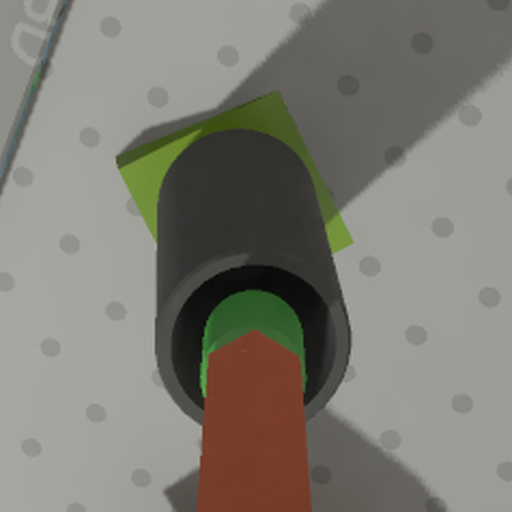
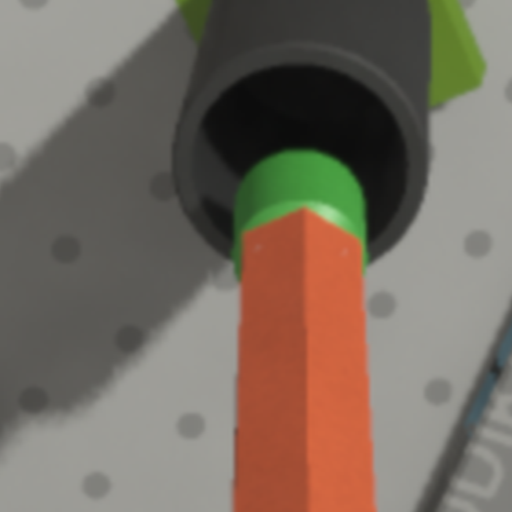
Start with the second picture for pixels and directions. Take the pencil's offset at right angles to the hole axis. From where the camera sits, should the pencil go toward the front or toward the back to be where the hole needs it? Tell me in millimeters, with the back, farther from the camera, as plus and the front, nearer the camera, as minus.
-2.3 mm
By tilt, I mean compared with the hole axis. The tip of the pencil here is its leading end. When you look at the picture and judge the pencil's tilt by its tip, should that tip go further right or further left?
The tip should go further right.
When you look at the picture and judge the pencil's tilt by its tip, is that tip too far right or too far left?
The tip is too far left.
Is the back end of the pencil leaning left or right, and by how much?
Right, 3.9°
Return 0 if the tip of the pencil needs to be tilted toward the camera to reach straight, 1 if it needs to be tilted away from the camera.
1
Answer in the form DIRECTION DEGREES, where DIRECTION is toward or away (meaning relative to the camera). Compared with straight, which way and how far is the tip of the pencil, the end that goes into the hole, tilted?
toward 4.1
